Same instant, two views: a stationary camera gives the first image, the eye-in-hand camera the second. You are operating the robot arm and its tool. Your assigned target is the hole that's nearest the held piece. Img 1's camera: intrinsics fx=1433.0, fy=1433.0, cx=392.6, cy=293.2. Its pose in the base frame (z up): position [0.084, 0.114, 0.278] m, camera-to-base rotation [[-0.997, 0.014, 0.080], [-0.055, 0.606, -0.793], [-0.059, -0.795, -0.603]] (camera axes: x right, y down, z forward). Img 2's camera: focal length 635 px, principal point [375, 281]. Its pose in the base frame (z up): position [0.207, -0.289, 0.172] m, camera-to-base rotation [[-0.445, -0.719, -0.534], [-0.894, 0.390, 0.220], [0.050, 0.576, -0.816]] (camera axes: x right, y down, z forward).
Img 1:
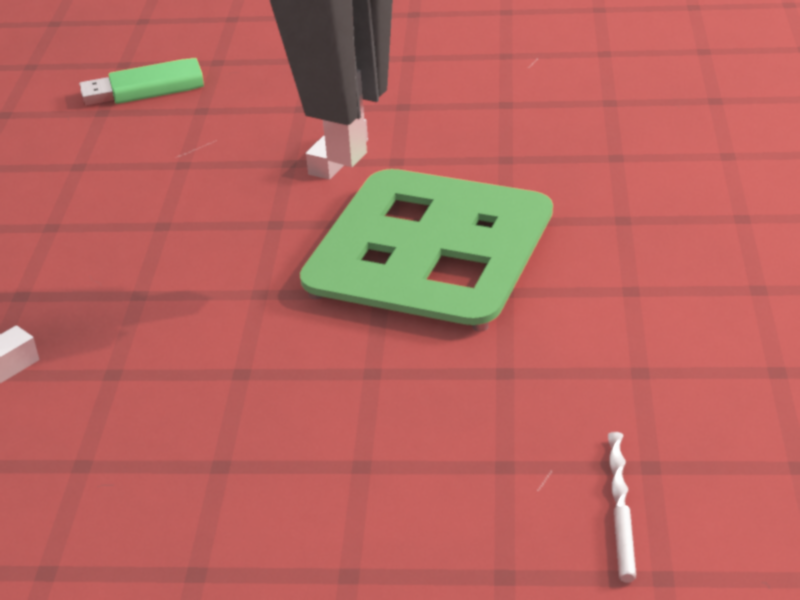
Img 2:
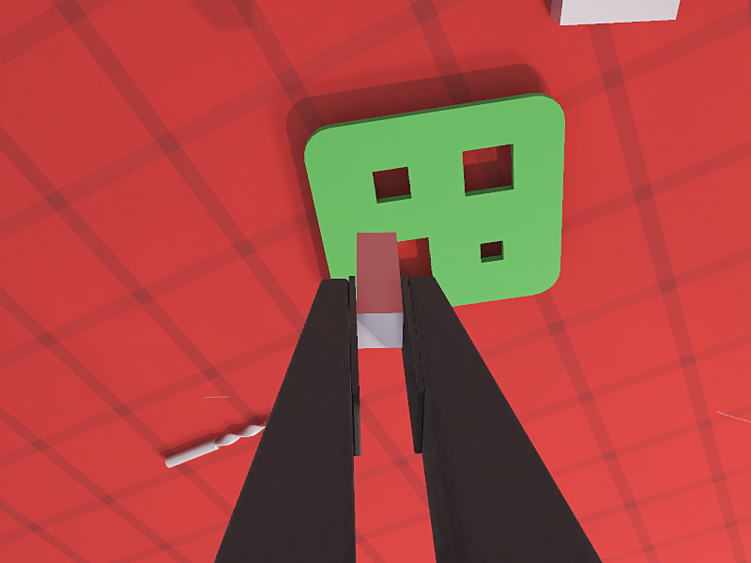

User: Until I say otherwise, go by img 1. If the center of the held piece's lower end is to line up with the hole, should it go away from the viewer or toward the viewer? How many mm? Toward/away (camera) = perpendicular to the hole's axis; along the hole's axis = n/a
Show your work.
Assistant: Img 1: tip at [346, 156], hole at [376, 253]
Img 2: tip at [376, 248], hole at [392, 185]
Let g be the gap along the axis, d the offset away from img 1's camera, and s the offset to the right in img 1
s ≈ -6.6 mm
In img 1 it looks 30.3 mm out along the axis: 0.81 g + 0.58 d + 0.01 s = 30.3
In img 2 it looks -5.9 mm across the axis (right is positive): 0.91 d + 0.41 s = -5.9
Solving: g = 40.0 mm, d = -3.5 mm
=> 3.5 mm away

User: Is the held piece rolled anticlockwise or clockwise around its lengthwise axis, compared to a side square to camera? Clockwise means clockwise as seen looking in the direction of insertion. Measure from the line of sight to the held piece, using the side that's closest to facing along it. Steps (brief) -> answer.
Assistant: Across its tip, its midline runs from [334, 152] to [359, 159]
Square to the camera, that would run from [332, 157] to [361, 155]
So it's rolled about 33° clockwise
=> Clockwise

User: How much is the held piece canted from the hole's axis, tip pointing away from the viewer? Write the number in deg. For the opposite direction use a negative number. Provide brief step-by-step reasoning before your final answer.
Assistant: Tip at [346, 156]
10 mm back along its center line: [344, 128]
If it were straight, that would be at [344, 128]
The difference has a component of 0.6 px toward the viewer
At about 1.69 px/mm, that's 0.6 / 1.69 = 0.4 mm
Its rear end leans asin(0.4 / 10) = 2° that way, so its tip points away from the viewer
=> +2

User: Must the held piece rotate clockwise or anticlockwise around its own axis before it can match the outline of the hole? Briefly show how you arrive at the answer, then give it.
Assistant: Across its tip, its midline runs from [334, 152] to [359, 159]
Matched to the hole, that would run from [333, 154] to [360, 158]
So it's rolled about 8° clockwise
=> Anticlockwise

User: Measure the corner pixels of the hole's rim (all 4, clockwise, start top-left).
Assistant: [367, 241], [396, 247], [385, 264], [355, 259]

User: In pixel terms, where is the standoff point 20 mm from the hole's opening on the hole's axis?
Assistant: [372, 201]

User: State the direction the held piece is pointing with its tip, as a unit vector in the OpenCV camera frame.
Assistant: [0.05, 0.77, 0.63]

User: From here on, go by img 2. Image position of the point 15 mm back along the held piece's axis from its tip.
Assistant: [378, 287]

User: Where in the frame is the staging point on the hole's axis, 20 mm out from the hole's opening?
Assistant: [397, 219]

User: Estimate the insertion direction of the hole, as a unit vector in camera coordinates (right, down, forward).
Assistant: [-0.05, -0.58, 0.82]

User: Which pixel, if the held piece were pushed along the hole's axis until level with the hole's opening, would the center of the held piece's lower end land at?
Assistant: [369, 174]

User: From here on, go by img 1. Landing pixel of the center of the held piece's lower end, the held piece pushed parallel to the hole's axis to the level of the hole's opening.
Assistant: [356, 261]
